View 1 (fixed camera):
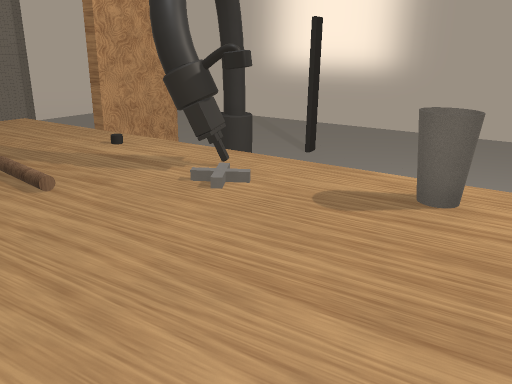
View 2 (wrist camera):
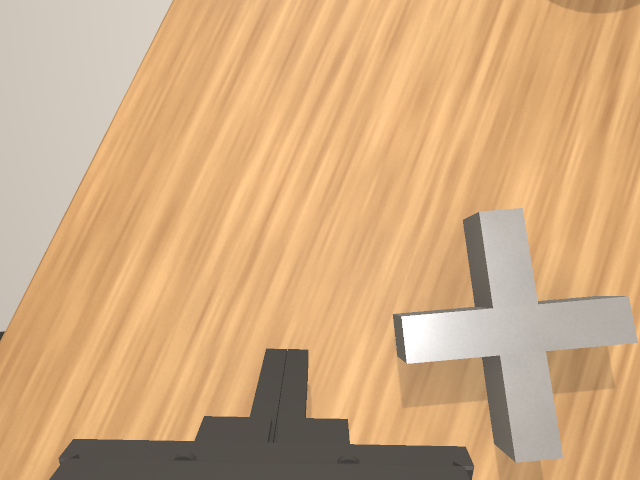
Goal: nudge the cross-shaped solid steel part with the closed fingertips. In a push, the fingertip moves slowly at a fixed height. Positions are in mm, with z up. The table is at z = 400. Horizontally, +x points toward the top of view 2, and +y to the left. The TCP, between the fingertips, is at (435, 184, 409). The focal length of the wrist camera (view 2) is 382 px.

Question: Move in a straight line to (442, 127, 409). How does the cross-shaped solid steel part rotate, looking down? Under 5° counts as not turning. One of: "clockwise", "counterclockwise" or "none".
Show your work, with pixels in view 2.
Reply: The push goes from (287, 358) to (454, 337).
In view 2, it goes mostly right.
The center of mass is at (508, 327).
The push's line passes through the center of mass.
Pushing right, through the center of mass, slides it with almost no turn.
Answer: none

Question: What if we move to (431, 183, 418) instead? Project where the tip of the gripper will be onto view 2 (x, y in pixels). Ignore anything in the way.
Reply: (289, 374)

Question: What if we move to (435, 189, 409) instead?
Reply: (273, 358)
